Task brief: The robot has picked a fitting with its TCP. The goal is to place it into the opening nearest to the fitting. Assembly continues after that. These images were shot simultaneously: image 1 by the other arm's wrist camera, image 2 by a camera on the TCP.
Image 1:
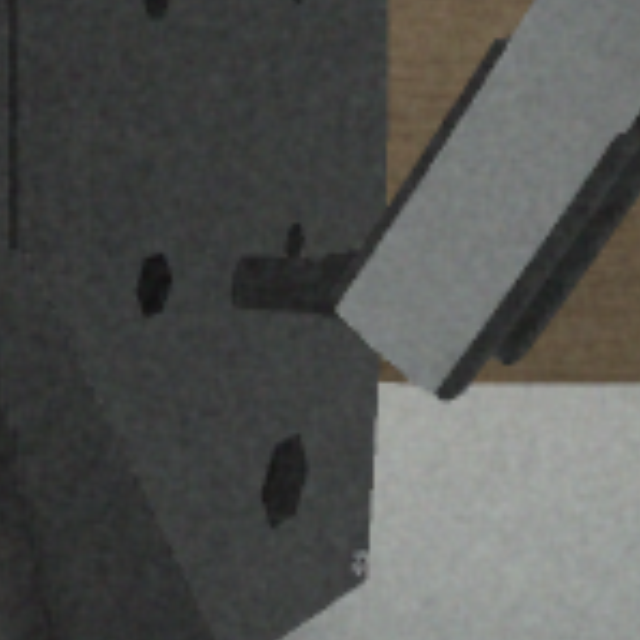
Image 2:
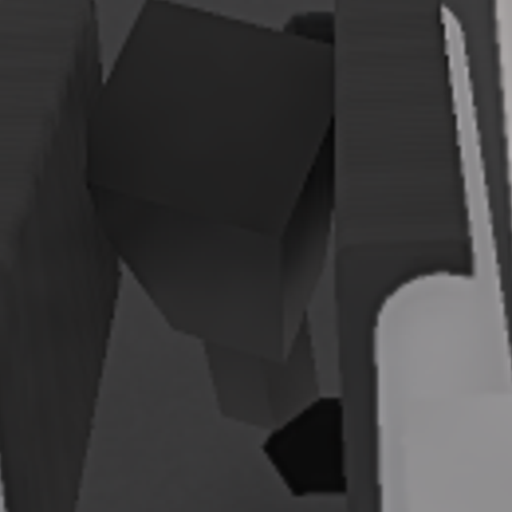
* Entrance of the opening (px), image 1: (154, 285)
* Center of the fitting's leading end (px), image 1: (243, 284)
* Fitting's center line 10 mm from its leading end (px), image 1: (309, 288)
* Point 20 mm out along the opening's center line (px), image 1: (281, 302)
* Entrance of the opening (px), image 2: (324, 445)
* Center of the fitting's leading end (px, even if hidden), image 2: (266, 383)
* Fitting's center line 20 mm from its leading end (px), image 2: (239, 250)
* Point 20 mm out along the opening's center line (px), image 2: (310, 316)
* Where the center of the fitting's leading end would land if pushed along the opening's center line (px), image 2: (277, 457)
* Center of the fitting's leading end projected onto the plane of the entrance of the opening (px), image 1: (168, 274)

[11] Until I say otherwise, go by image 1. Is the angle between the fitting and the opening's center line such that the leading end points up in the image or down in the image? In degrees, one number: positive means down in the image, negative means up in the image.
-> +3

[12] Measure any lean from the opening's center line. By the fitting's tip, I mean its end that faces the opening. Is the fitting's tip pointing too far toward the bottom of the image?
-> Yes

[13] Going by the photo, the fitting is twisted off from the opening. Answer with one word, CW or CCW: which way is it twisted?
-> CW

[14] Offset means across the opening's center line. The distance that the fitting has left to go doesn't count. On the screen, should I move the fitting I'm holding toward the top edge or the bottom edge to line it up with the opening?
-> bottom

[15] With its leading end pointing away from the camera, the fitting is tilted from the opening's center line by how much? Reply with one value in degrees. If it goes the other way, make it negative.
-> -1

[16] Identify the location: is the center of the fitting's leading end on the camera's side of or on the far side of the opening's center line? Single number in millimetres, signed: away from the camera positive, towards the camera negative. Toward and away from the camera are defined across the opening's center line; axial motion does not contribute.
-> +3.3

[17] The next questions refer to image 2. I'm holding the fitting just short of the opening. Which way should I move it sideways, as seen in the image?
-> Right.

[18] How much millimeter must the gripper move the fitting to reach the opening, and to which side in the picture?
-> 3.7 mm to the right
